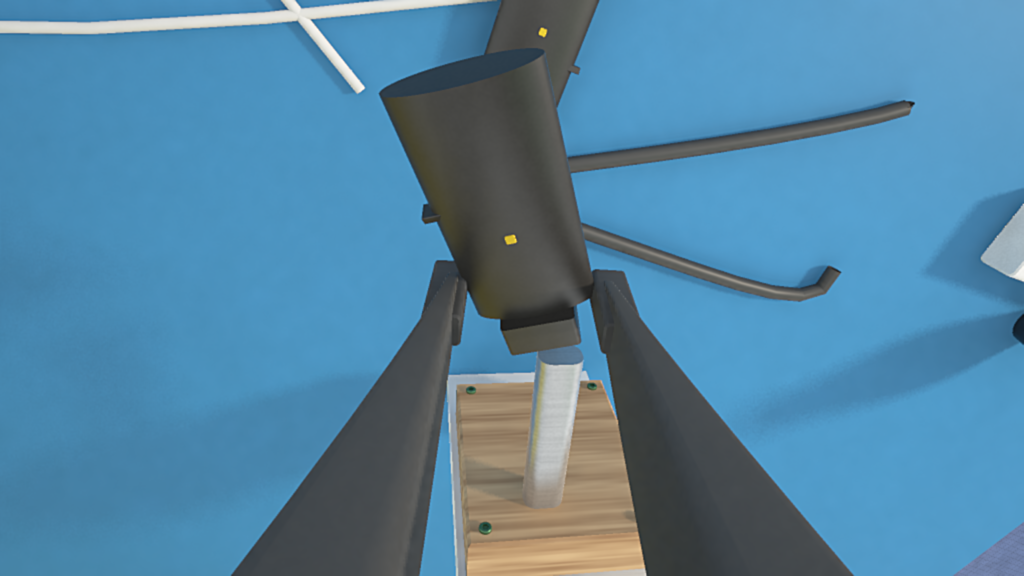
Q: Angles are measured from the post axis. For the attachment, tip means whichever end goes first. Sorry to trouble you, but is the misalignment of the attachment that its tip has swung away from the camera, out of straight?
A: Yes
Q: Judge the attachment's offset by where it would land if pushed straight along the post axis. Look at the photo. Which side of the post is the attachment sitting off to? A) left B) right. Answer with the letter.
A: A
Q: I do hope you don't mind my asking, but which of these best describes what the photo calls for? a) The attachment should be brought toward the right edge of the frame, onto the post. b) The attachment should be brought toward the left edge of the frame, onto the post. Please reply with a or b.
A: a
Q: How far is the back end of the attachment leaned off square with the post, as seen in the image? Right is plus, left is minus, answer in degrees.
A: -15°
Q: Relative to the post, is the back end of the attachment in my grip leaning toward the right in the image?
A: No
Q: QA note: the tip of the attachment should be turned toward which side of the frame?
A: Left
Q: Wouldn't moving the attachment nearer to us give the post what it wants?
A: No
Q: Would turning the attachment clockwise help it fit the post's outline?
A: No.
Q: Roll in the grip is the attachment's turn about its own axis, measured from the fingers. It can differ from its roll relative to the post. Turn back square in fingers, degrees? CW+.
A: +3°
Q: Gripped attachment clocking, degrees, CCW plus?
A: +3°
